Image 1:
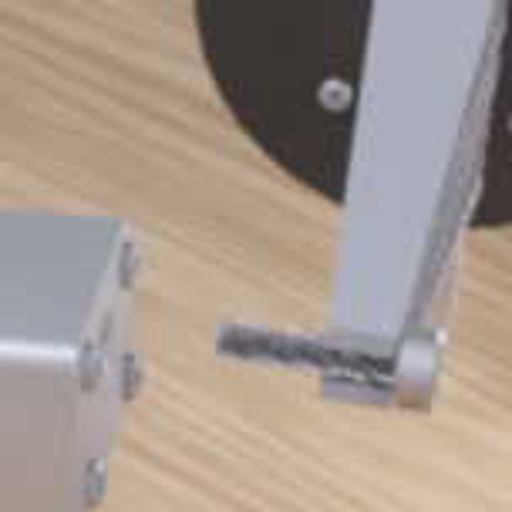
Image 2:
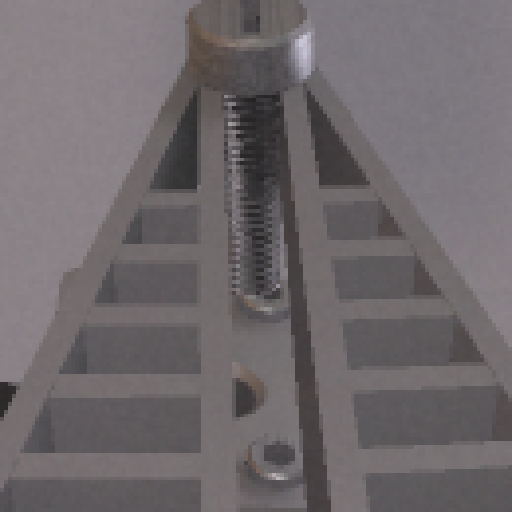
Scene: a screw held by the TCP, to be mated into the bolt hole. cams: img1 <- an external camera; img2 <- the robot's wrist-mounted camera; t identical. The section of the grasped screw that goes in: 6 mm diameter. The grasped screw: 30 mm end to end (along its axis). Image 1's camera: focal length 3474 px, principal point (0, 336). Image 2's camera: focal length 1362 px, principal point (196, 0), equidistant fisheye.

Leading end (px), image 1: (218, 338)
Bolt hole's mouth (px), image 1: (106, 341)
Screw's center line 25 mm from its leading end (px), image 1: (402, 367)
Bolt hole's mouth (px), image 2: (221, 390)
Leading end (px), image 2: (250, 281)
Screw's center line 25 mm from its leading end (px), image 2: (250, 61)
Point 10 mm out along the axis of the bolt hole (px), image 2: (229, 317)
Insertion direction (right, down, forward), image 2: [-0.07, 0.90, 0.43]
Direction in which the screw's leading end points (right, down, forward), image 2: [0.02, 0.90, 0.44]
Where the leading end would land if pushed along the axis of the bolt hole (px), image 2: (236, 394)
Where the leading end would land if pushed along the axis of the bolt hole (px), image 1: (107, 329)

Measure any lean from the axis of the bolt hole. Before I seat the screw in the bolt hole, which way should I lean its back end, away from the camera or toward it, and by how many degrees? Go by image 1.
Toward the camera, by 3.2 degrees.

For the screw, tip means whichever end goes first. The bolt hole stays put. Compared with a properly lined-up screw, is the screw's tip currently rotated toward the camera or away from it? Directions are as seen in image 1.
The tip is rotated 3.2° toward the camera.

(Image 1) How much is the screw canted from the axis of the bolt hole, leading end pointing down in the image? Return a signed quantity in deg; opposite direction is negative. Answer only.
-4.3

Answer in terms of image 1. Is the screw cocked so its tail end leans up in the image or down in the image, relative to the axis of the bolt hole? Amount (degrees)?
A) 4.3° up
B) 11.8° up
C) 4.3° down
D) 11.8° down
C

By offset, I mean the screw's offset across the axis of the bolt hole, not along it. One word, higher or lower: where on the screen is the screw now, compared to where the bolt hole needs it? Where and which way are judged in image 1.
higher

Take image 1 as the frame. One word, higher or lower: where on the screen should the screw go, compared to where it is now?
lower
